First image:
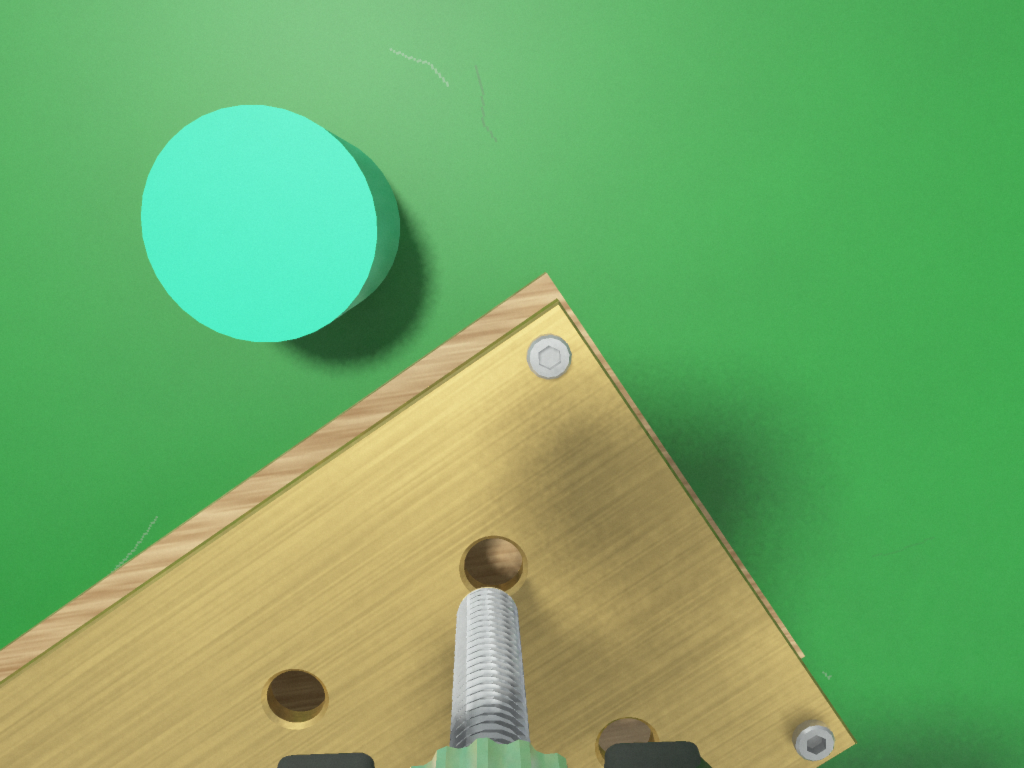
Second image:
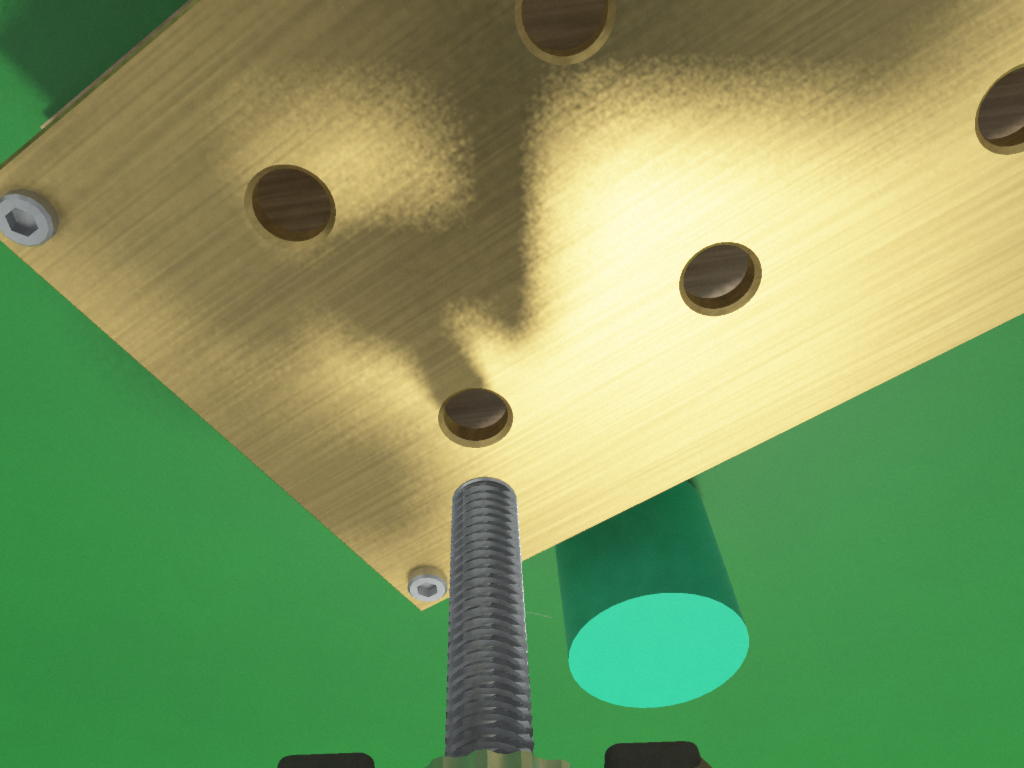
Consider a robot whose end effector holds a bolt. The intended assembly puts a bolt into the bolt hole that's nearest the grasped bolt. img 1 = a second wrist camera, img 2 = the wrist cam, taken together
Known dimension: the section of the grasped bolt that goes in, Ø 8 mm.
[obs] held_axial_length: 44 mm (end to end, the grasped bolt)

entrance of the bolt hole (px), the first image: [493, 568]
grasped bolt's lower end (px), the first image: [487, 613]
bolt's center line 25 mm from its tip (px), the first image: [490, 739]
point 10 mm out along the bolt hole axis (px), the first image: [494, 599]
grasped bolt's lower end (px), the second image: [484, 500]
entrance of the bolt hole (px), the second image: [475, 418]
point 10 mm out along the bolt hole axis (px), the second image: [476, 466]
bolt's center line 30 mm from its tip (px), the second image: [489, 728]
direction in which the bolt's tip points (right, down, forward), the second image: [-0.04, -0.56, 0.83]
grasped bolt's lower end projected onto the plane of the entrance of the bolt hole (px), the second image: [483, 422]
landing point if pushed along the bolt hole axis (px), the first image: [486, 563]
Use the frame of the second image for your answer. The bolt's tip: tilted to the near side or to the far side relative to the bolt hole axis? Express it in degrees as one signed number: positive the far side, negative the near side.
1
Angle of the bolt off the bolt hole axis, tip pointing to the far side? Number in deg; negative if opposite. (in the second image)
1
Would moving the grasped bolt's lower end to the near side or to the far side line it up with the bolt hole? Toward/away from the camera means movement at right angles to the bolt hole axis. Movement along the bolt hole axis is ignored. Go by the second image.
near side
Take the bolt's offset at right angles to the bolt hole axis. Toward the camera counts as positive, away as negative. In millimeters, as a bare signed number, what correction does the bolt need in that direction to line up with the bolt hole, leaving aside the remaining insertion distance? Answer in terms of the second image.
0.7
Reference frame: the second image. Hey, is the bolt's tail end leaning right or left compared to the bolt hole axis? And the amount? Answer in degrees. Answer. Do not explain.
0 degrees
